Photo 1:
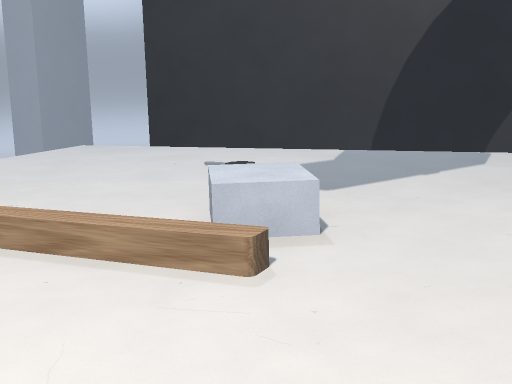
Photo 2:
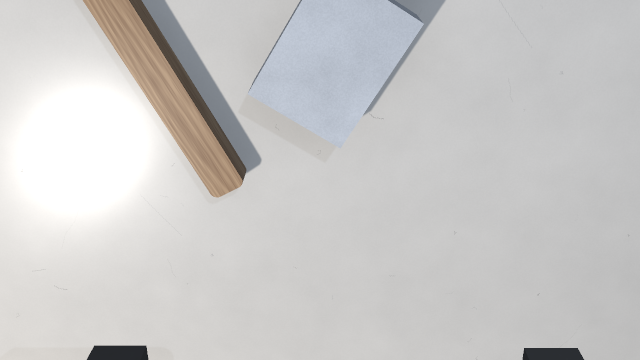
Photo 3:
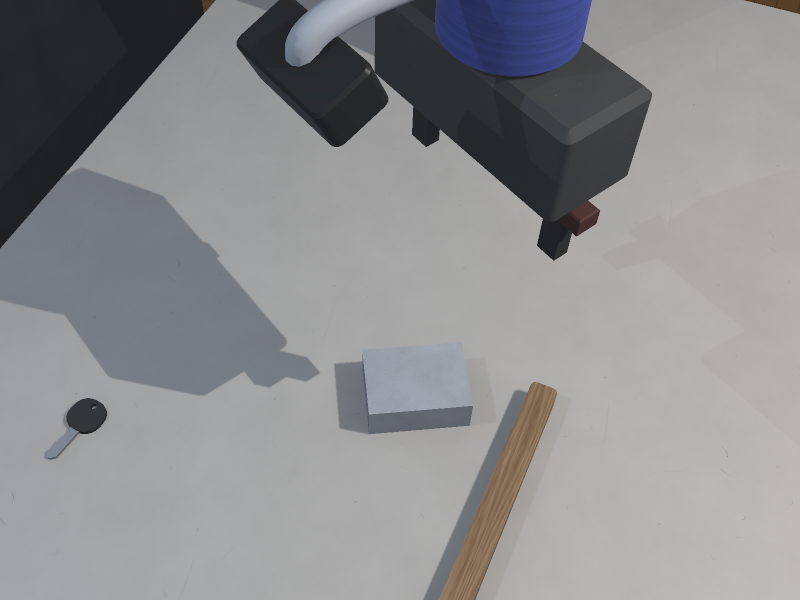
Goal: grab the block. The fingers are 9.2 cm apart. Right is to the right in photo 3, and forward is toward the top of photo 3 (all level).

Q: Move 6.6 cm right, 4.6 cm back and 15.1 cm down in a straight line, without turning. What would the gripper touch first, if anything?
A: Nothing
